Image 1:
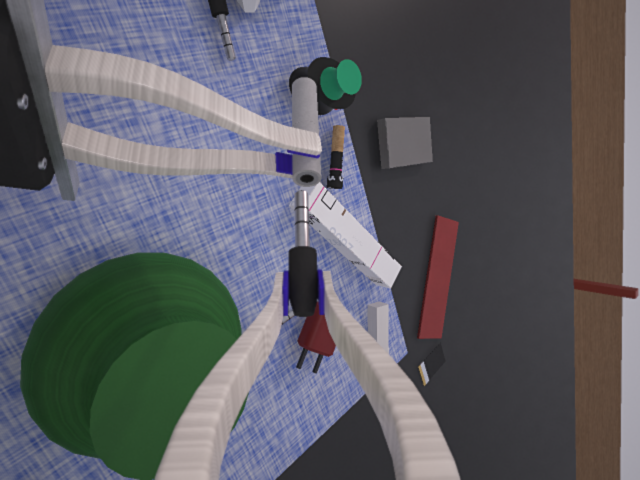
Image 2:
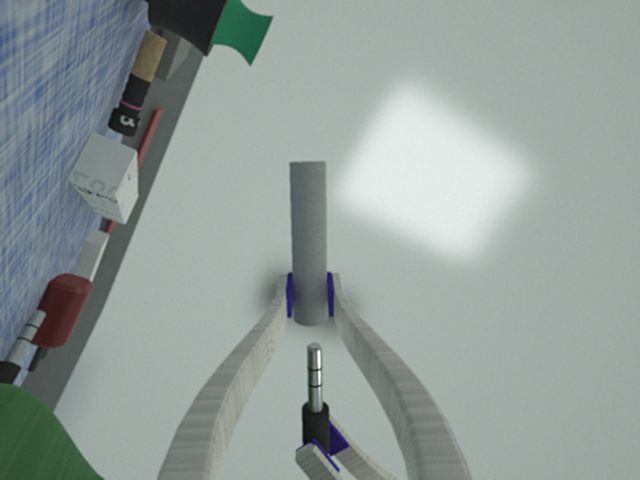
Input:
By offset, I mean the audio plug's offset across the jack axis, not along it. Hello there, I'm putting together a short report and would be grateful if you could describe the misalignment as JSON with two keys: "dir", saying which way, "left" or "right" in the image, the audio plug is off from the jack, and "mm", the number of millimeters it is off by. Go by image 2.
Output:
{"dir": "right", "mm": 1.4}
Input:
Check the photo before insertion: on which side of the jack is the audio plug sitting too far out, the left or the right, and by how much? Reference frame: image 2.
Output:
The right, 1.4 mm
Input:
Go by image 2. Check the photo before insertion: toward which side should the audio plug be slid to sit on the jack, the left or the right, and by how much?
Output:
The left, 1.4 mm
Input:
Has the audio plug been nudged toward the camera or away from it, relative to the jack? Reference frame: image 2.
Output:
Toward it
